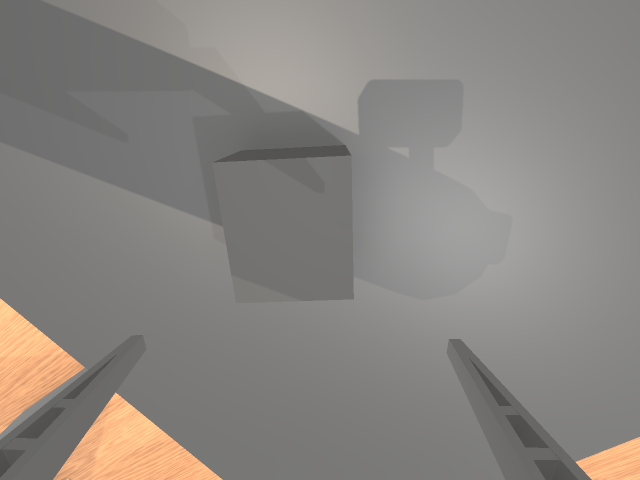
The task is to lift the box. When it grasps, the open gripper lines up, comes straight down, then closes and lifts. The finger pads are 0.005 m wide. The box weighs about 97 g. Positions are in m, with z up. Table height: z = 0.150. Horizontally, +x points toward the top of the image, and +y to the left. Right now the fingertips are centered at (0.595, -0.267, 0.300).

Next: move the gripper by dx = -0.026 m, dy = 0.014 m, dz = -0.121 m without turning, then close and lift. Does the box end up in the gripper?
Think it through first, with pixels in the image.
Open fingertips: (224, 259) and (361, 260)
Their height above the table: 0.029 m
Way in: clear.
The fingers overlap it by 0.032 m from their tips.
Width at the pads: 0.072 m
Once gripped, the pads press on it head-on.
Weight: about 97 g
Center of mass: (293, 219), 0.030 m horizontally from the middle of where it's gripped
The pads can hold that.
Answer: Yes.

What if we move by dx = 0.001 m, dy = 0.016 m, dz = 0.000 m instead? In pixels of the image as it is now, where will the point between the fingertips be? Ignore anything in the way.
(244, 339)

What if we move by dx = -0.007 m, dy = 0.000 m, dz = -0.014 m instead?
(298, 334)

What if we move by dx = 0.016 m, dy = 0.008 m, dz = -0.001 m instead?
(267, 298)
